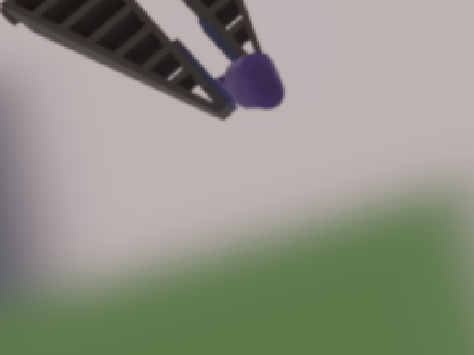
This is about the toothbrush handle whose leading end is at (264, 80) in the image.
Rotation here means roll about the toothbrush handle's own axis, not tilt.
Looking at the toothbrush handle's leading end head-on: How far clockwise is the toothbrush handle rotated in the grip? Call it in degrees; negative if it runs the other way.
17
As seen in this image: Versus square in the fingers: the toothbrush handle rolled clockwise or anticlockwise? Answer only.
Clockwise
